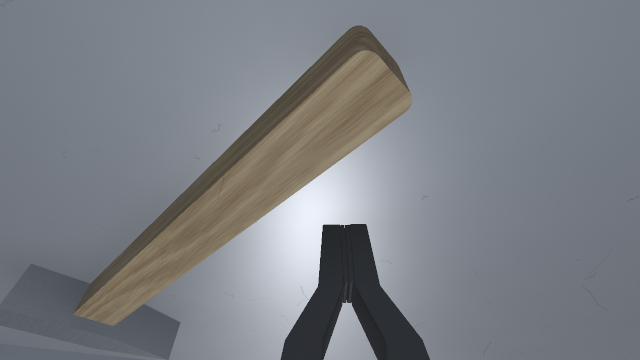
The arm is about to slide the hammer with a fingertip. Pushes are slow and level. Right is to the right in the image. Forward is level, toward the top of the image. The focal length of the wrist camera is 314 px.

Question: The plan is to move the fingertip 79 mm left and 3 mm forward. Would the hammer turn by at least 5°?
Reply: Yes

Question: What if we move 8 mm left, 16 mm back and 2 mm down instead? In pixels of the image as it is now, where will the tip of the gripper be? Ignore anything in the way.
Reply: (326, 253)
